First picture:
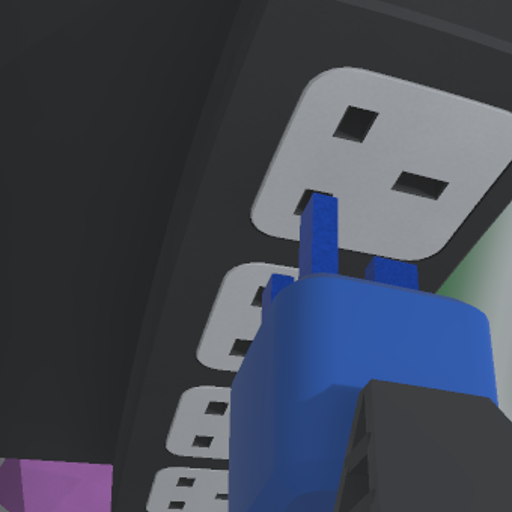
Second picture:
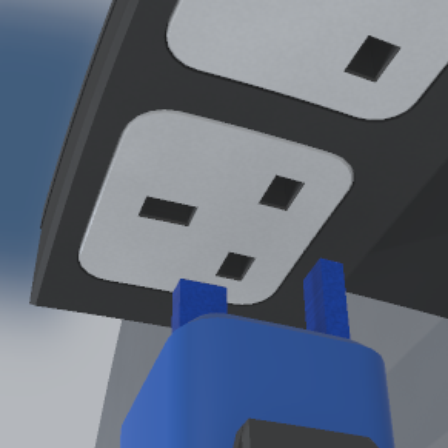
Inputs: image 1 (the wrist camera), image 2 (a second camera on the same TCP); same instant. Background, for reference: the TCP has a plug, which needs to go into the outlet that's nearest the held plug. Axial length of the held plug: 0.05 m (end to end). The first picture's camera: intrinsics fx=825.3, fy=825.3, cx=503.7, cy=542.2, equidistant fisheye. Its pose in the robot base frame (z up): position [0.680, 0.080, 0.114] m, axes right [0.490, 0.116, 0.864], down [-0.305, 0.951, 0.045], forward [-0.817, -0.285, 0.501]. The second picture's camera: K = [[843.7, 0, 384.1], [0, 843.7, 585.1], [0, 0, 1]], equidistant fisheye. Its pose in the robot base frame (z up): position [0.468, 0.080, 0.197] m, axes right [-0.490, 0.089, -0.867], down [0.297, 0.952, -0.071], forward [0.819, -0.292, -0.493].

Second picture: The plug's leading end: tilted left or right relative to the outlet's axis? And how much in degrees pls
Left, 0.8°

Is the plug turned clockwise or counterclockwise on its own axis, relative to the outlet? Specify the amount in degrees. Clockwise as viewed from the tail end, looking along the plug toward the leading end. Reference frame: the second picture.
Clockwise, 0.6°
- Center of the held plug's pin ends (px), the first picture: [350, 256]
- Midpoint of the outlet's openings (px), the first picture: [382, 177]
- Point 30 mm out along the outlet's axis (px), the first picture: [390, 312]
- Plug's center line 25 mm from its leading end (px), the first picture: [353, 384]
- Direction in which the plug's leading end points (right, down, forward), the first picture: [-0.10, -0.95, 0.29]
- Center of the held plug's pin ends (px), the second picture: [242, 296]
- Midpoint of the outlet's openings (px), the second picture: [207, 220]
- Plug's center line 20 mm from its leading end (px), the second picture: [245, 398]
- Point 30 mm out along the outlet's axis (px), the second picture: [204, 358]
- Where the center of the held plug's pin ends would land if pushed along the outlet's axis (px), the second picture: [242, 218]
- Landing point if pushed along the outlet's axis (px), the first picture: [348, 179]
